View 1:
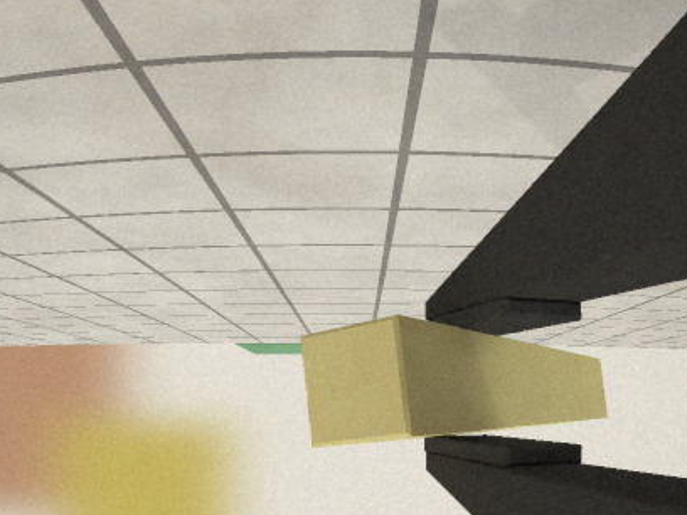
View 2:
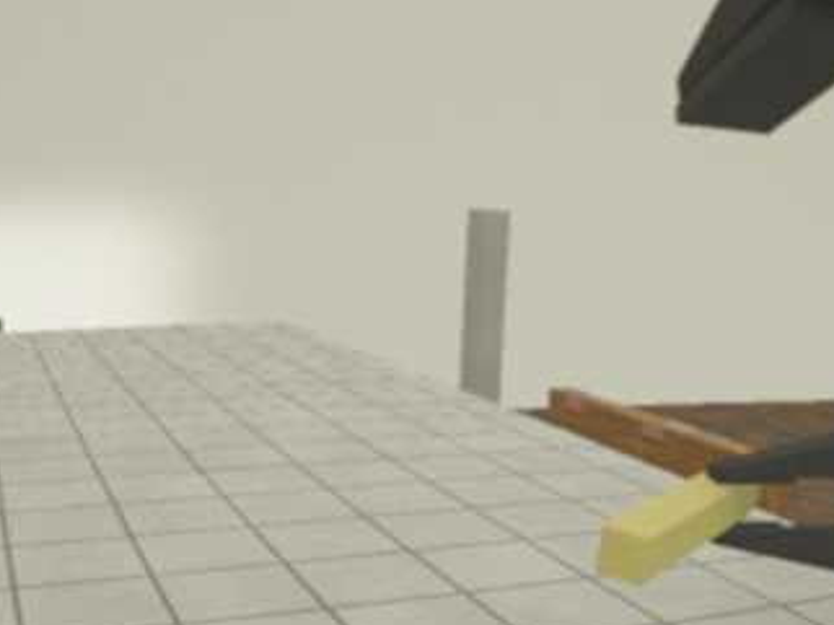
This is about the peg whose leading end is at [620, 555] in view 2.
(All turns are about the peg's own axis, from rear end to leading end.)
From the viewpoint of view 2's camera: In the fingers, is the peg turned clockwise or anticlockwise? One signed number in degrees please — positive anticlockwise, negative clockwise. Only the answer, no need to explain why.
-7.5
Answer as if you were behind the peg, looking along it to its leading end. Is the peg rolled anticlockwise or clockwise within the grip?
anticlockwise
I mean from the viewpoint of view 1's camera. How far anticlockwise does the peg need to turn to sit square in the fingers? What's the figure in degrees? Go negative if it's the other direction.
-7.5
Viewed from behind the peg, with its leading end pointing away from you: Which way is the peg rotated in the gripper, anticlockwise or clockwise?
anticlockwise
